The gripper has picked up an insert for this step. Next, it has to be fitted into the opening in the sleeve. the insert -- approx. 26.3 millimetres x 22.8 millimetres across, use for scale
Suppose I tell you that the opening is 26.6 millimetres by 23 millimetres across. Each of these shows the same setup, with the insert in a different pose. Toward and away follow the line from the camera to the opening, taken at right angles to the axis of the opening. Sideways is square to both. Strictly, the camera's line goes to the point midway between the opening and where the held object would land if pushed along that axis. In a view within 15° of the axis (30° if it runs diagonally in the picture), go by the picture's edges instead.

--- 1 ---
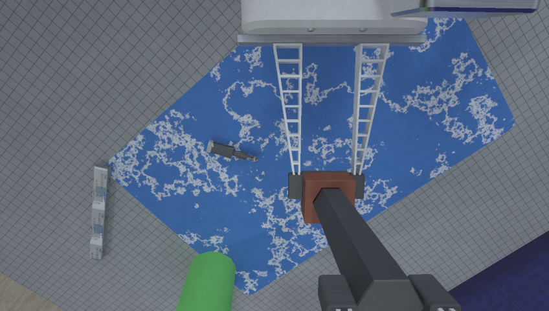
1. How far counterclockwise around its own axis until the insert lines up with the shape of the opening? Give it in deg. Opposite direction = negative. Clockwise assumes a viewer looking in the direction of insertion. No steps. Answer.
0.0
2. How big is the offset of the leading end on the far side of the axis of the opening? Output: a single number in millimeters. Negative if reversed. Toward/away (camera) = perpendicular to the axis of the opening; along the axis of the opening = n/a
0
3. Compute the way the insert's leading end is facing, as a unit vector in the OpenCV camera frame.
[-0.01, -0.19, 0.98]
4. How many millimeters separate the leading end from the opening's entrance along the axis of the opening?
3 mm

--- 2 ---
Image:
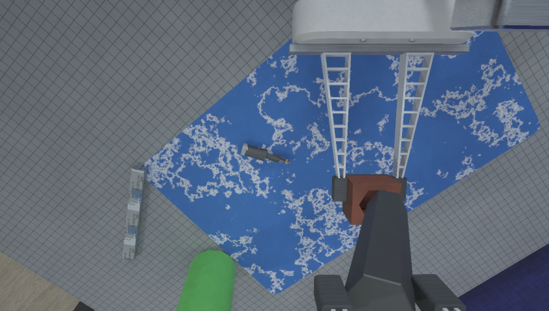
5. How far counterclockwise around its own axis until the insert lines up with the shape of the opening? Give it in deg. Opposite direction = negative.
3.5
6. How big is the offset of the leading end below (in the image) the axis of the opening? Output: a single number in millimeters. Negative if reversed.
-6
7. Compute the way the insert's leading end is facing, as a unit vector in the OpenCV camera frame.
[0.38, -0.18, 0.91]
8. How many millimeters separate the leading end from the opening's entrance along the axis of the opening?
19 mm

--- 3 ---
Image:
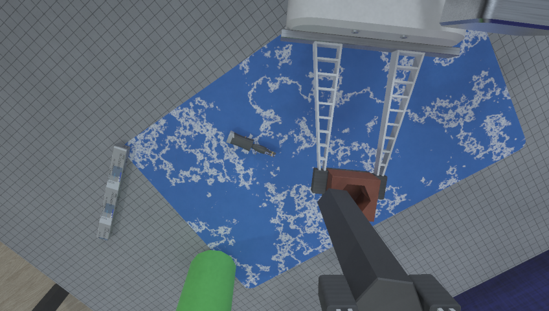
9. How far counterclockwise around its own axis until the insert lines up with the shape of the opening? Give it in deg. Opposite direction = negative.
2.2
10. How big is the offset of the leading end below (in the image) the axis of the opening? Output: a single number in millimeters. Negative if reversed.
0
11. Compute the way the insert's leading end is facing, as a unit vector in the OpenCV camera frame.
[0.02, -0.19, 0.98]
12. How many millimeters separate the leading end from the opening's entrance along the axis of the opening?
10 mm

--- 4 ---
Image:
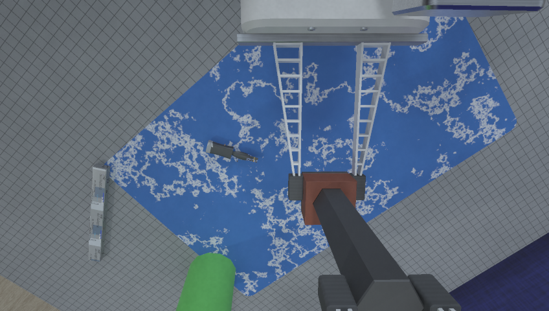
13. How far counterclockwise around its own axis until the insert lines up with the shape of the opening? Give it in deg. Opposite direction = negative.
0.0
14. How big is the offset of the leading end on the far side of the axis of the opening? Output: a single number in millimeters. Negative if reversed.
0
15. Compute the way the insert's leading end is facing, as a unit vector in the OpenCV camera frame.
[-0.01, -0.19, 0.98]
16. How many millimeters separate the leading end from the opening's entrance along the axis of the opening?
0 mm

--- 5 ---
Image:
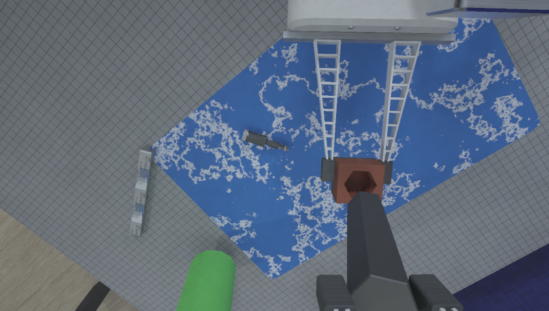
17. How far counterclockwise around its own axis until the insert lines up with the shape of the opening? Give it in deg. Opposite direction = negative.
5.3
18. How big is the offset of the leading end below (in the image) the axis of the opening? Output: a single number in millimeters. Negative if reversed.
8
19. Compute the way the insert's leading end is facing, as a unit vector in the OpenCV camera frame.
[0.24, -0.17, 0.96]
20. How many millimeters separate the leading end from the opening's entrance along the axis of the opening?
30 mm

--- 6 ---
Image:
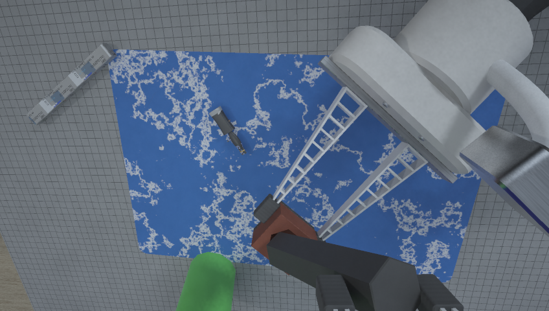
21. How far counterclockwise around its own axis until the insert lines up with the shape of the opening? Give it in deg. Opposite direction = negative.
-18.5
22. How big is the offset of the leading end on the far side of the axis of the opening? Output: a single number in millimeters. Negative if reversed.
0
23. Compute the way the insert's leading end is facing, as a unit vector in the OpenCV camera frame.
[-0.36, 0.15, 0.92]
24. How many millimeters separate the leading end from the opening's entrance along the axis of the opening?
6 mm

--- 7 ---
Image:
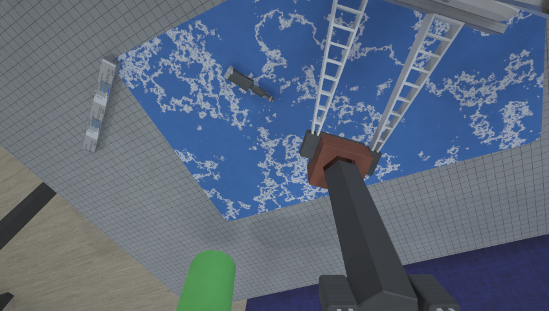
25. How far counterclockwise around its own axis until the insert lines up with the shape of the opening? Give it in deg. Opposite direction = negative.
0.0
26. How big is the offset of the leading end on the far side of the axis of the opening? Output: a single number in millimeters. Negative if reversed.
0
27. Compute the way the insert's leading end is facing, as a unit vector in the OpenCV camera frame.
[0.05, -0.41, 0.91]
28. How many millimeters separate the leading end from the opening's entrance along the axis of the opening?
6 mm
